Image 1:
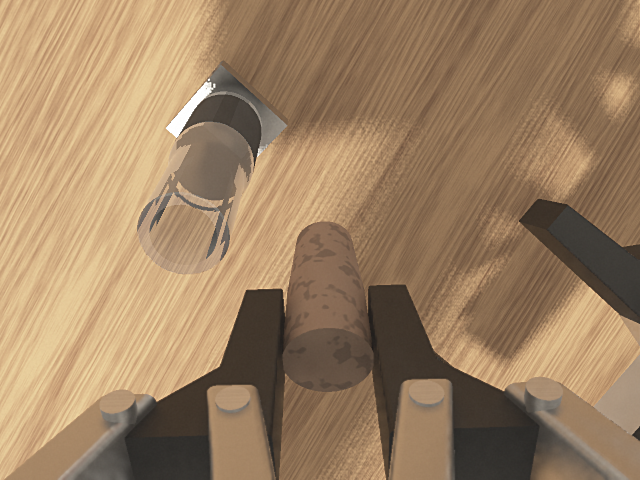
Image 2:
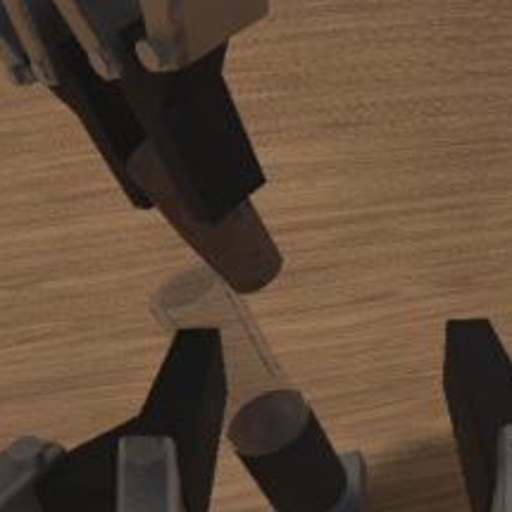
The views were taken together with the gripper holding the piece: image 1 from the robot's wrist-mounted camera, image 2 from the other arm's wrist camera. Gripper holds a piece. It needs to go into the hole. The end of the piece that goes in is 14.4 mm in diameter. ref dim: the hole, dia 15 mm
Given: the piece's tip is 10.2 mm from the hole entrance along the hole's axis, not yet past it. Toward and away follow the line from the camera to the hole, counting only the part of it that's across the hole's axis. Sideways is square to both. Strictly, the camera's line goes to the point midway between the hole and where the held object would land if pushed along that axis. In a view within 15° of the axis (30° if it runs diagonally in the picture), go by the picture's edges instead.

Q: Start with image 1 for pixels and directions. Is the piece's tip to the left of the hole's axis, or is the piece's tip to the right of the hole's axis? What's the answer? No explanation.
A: Right
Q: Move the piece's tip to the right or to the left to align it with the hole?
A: Left
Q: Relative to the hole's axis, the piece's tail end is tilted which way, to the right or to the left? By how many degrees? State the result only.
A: Right, 2.1°
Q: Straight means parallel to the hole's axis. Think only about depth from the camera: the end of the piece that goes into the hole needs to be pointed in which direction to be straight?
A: Away from the camera
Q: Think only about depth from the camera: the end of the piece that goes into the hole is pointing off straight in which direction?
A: Toward the camera
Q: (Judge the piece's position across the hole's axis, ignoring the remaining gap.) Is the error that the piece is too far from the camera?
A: No
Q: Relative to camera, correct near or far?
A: Far
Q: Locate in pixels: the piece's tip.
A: (324, 244)
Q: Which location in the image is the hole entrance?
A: (183, 235)
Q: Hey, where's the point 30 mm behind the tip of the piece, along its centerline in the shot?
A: (327, 350)
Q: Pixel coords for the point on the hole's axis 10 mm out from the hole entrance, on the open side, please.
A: (174, 257)
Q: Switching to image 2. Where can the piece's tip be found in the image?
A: (256, 272)
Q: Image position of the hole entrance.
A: (187, 287)
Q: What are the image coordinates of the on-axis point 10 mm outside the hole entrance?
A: (168, 253)
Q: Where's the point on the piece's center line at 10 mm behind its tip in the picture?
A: (229, 235)
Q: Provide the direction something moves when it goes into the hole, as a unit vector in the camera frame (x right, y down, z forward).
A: [0.36, 0.77, 0.53]
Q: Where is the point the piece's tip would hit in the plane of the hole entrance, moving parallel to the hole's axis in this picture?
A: (277, 311)
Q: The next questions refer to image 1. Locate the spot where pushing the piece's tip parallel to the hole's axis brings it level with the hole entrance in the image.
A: (323, 222)
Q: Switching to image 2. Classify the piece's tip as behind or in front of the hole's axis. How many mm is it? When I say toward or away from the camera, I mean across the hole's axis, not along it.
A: In front, 27.9 mm
